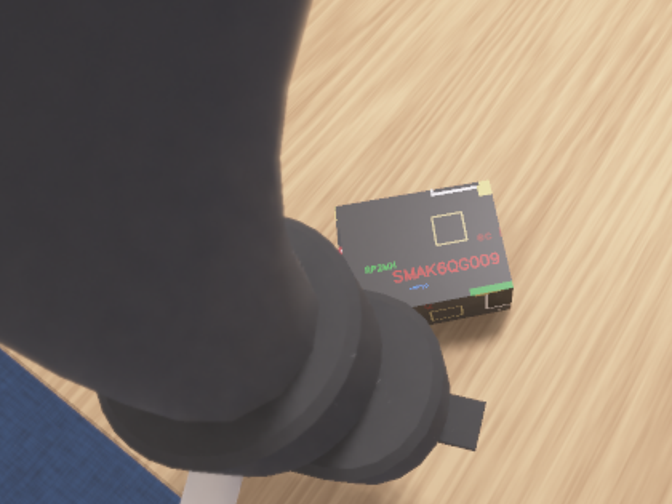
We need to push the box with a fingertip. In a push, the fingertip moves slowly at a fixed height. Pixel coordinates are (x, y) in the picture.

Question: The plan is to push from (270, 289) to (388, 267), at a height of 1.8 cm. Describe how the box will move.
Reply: It slides along with almost no turn.
